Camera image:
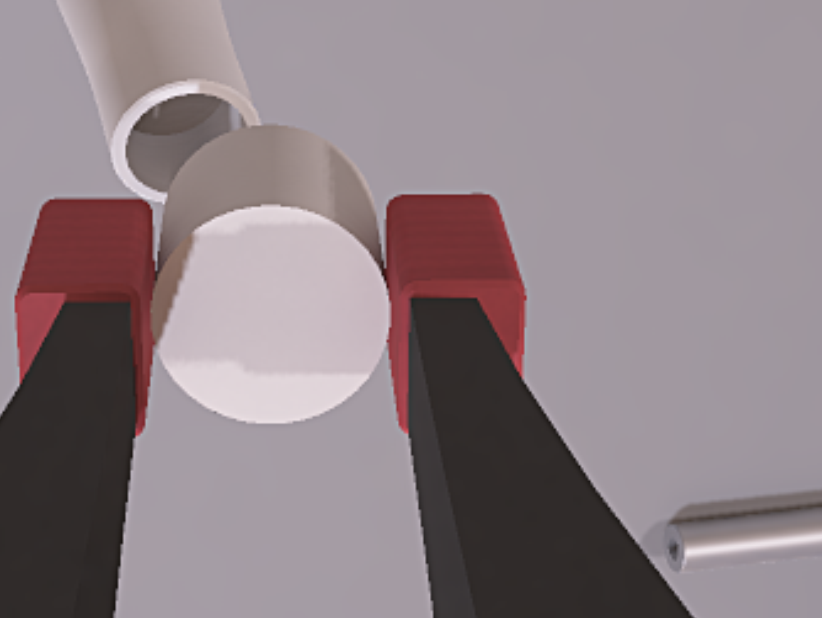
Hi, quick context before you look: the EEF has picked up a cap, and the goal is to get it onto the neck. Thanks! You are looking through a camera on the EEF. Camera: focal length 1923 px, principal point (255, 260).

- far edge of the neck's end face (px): (206, 200)
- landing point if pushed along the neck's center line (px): (244, 155)
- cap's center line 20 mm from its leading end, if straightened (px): (322, 372)
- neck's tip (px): (187, 145)
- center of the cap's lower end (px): (269, 225)
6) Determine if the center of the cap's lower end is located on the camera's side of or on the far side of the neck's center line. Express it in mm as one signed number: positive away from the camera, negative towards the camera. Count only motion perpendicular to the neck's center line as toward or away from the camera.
3.5
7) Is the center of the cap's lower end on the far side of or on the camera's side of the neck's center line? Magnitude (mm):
far side, 3.5 mm
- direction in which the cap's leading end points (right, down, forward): [0.00, -0.39, 0.92]
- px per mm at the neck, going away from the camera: 8.3
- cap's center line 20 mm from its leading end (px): (270, 315)
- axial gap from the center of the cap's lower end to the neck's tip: 10.7 mm
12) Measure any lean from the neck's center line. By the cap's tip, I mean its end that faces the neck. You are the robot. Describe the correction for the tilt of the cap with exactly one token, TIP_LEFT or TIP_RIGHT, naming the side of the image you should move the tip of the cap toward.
TIP_LEFT
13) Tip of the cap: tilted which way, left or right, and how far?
7° to the right
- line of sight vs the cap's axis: 22°
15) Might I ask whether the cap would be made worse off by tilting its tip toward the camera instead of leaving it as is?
No
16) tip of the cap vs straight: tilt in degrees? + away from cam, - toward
+21°
